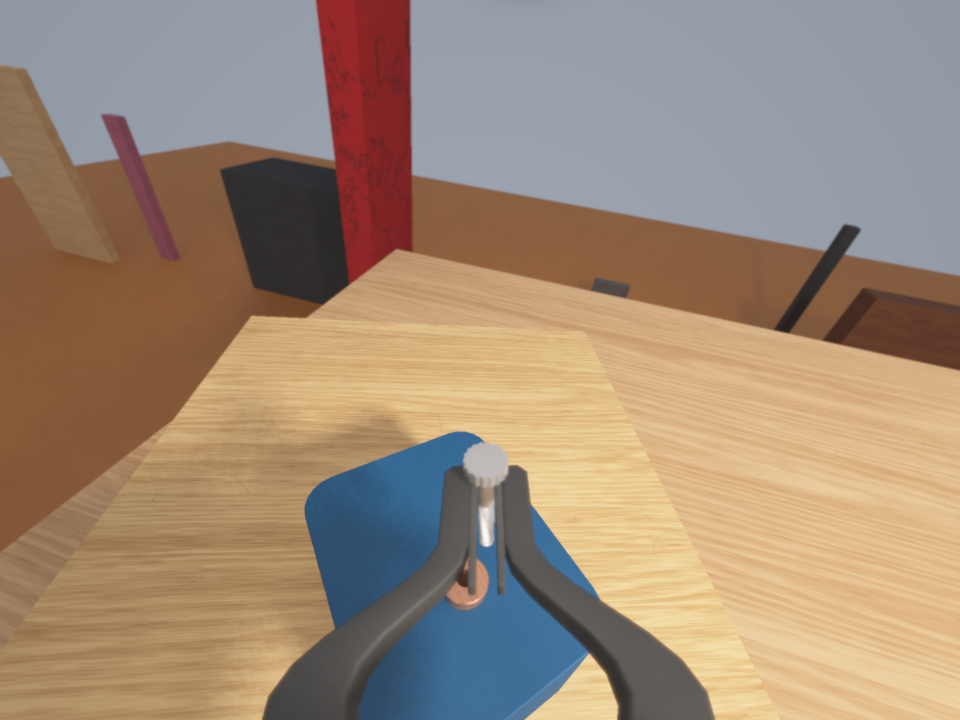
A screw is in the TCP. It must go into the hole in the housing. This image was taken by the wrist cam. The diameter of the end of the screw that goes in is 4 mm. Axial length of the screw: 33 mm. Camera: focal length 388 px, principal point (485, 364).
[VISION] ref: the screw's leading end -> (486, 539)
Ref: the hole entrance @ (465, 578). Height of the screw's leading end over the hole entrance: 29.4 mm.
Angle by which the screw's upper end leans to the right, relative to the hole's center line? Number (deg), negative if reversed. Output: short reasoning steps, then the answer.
Lower end at (486, 539)
30 mm back along its center line: (485, 467)
If it were straight, that would be at (501, 468)
The difference has a component of 15.5 px to the left
At about 4.66 px/mm, that's 15.5 / 4.66 = 3.3 mm
Its upper end leans asin(3.3 / 30) = 6° that way, so its lower end points to the right
Answer: -6
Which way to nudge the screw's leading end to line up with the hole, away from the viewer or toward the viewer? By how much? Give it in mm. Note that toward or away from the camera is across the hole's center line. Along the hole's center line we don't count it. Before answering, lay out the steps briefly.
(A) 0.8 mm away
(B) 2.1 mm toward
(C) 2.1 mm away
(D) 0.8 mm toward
Lower end at (486, 539), hole at (465, 578)
Gap along the axis ≈ 29.4 mm
Pushed straight in, it lands at (476, 588)
Its miss has a component of 7.2 px toward the viewer
Scale that way ≈ 3.39 px/mm
Offset = 7.2 / 3.39 = 2.1 mm
Answer: C
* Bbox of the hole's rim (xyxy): [456, 569, 473, 587]
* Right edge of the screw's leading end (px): (494, 540)
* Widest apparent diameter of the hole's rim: 18 px
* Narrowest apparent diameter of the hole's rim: 17 px
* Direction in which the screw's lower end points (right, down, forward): [0.01, 0.79, 0.61]
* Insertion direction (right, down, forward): [-0.11, 0.78, 0.61]
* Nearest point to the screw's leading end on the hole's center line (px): (473, 529)
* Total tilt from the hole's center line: 6°
